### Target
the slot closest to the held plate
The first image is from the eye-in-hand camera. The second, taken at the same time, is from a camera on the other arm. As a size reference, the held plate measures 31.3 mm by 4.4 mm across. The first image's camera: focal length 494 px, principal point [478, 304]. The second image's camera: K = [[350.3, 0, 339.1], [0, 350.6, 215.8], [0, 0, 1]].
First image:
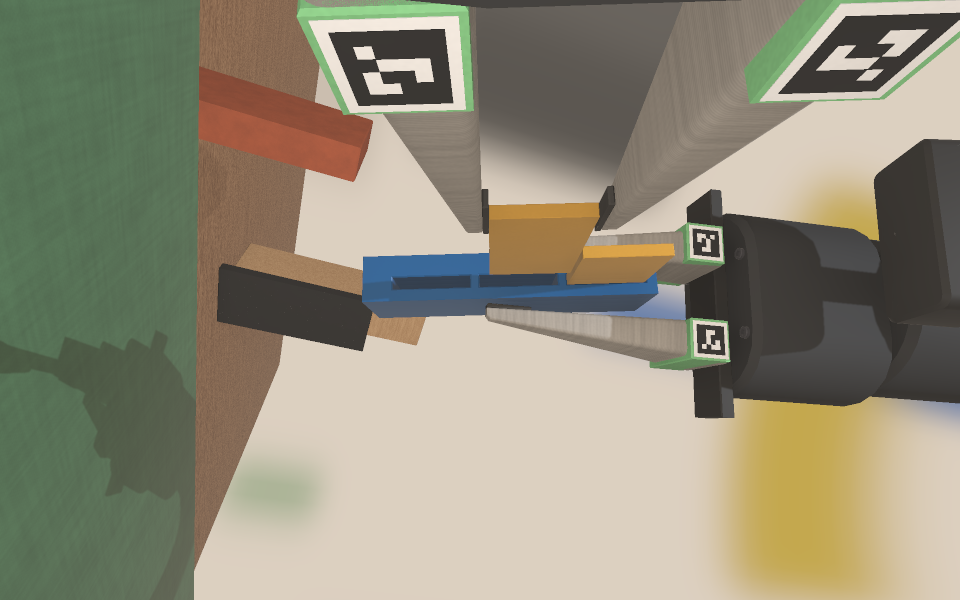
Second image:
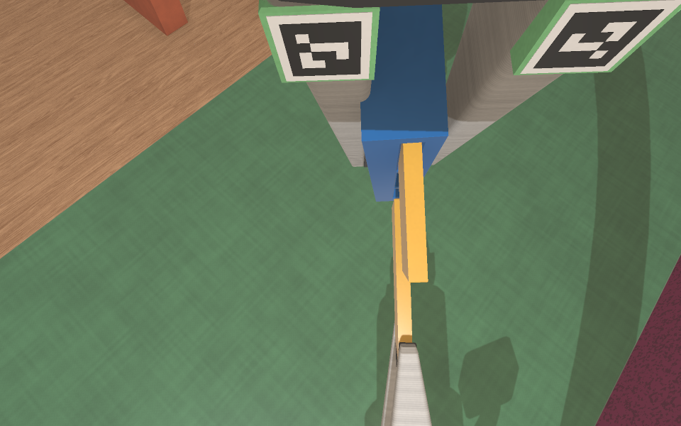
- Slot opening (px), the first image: [518, 279]
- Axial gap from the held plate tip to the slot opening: 8.9 mm
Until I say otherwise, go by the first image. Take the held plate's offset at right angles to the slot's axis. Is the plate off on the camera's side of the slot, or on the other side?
the other side
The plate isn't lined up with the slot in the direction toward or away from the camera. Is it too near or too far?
Too far
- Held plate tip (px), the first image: [529, 268]
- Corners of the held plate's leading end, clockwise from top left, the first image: [489, 264], [569, 262], [570, 273], [489, 274]
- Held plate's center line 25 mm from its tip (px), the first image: [535, 246]
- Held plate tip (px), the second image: [398, 203]
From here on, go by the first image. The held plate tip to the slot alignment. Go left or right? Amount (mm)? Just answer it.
3.3 mm left
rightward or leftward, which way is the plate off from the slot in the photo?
rightward
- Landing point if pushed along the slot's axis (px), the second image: [397, 179]
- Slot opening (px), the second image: [402, 181]
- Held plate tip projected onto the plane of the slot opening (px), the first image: [527, 274]
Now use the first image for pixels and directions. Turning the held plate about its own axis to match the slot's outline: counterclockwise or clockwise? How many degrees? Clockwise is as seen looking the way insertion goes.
0.5 degrees counterclockwise
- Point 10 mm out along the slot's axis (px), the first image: [520, 272]
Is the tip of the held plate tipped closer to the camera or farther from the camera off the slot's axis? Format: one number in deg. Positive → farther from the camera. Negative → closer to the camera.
-0.4
